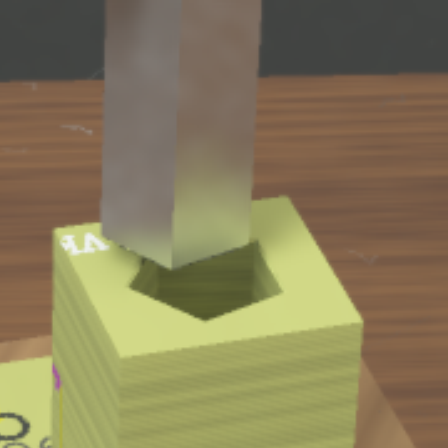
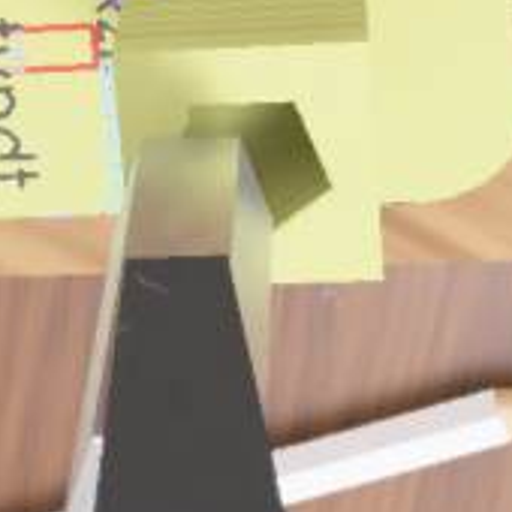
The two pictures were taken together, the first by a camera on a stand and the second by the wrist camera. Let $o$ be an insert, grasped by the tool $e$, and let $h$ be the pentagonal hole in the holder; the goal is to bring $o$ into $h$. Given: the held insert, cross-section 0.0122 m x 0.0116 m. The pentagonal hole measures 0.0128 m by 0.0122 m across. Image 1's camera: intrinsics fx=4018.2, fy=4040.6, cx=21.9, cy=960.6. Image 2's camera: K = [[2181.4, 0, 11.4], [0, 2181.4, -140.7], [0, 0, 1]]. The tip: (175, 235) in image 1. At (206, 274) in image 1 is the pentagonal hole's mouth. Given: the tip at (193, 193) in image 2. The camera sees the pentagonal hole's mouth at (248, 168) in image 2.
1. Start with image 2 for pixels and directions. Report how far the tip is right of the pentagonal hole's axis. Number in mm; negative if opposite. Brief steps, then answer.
Tip at (193, 193), pentagonal hole at (248, 168)
Gap along the axis ≈ 1.3 mm
Pushed straight in, it lands at (194, 185)
Its miss has a component of 51.8 px left
Scale that way ≈ 12.8 px/mm
Offset = 51.8 / 12.8 = 4.0 mm
So: -4.0

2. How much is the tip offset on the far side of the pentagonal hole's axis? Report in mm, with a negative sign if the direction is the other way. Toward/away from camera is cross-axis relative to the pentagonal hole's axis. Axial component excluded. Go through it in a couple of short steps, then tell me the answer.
Image 2: tip at (193, 193), pentagonal hole at (248, 168)
Image 1: tip at (175, 235), pentagonal hole at (206, 274)
Let g be the gap along the axis, d the offset away from image 2's camera, and s the offset to the right in image 2
s ≈ -4.0 mm
In image 2 it looks 2.3 mm out along the axis: 0.45 g + 0.89 d + 0.02 s = 2.3
In image 1 it looks 3.1 mm out along the axis: 0.84 g - 0.09 d - 0.53 s = 3.1
Solving: g = 1.4 mm, d = 2.0 mm
So: 2.0

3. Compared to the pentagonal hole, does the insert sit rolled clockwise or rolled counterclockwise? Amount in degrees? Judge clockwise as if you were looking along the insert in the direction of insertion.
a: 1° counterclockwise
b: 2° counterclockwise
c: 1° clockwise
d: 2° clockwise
d

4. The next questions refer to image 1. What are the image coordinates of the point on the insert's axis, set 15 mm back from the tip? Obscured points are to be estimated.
(182, 73)

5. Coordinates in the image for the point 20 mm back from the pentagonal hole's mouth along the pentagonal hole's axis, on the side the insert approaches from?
(215, 56)

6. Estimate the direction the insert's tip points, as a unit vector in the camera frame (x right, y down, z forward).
[-0.01, 0.74, 0.67]

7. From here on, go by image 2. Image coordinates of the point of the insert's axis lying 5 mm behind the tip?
(190, 223)

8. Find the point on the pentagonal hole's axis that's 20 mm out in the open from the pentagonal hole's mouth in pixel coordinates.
(240, 298)

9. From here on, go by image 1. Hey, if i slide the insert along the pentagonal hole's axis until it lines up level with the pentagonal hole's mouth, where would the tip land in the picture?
(175, 249)
